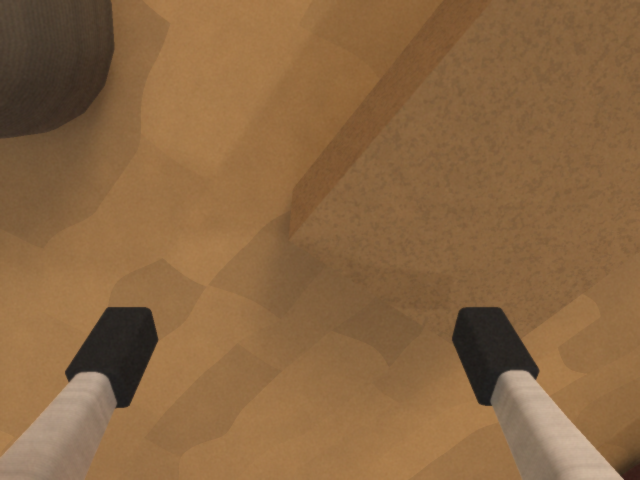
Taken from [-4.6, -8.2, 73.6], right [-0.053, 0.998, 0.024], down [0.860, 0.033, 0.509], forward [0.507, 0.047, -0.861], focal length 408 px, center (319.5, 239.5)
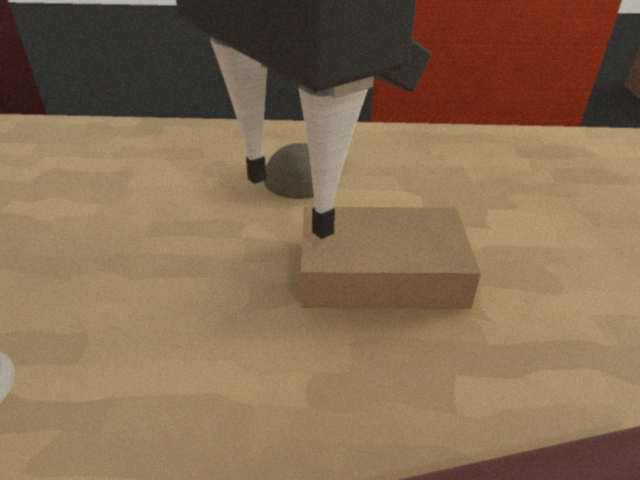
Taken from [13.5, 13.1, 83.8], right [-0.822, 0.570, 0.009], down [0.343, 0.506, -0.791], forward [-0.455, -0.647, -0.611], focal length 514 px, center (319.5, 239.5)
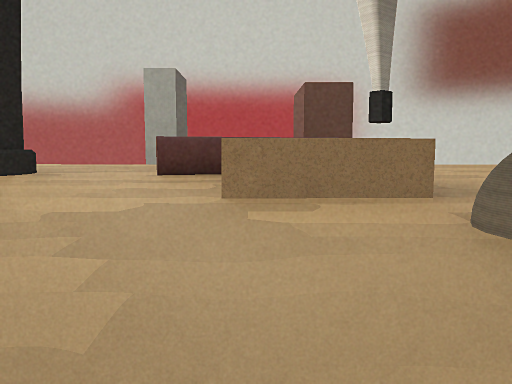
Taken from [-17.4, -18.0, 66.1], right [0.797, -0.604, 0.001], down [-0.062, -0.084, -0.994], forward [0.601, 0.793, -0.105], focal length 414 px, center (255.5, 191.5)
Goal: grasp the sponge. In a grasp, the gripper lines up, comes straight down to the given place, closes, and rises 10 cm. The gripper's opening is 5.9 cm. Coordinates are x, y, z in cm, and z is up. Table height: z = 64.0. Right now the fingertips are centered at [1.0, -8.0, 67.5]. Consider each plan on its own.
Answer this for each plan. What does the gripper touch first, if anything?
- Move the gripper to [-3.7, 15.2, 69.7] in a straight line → Nothing
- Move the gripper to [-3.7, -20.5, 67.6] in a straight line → Nothing
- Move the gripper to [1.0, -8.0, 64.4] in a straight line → The sponge
